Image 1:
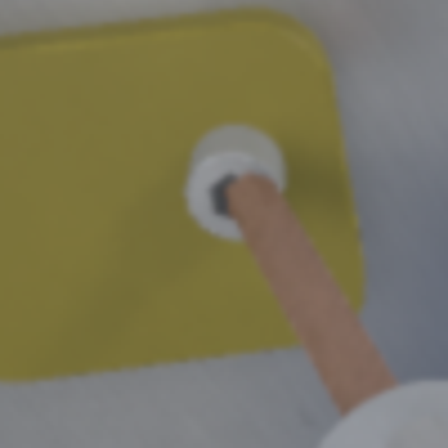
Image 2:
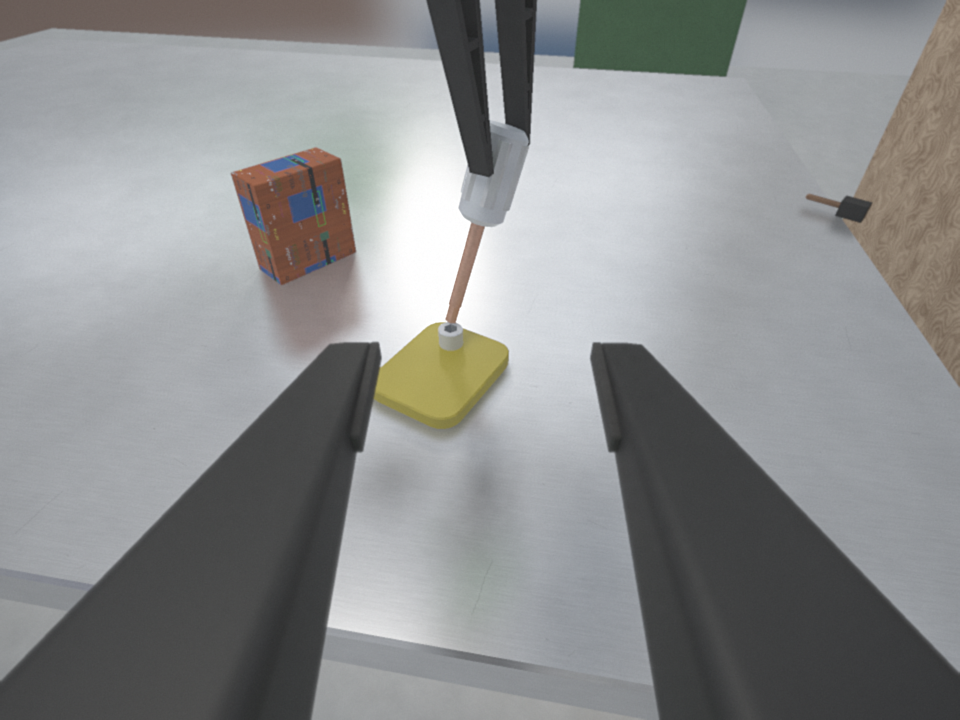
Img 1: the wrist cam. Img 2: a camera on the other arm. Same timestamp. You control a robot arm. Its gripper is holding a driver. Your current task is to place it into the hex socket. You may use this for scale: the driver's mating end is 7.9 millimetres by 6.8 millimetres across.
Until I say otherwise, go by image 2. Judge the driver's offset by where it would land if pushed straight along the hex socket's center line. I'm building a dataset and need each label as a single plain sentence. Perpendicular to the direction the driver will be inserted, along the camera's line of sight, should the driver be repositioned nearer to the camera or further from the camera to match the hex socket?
It should be repositioned nearer to the camera.
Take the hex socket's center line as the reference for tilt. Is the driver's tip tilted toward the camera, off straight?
Yes.
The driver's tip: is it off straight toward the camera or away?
Toward, by 10°.
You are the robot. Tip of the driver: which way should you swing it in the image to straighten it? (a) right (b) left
a
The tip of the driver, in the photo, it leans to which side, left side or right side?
left
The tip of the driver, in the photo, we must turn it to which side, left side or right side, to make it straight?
right
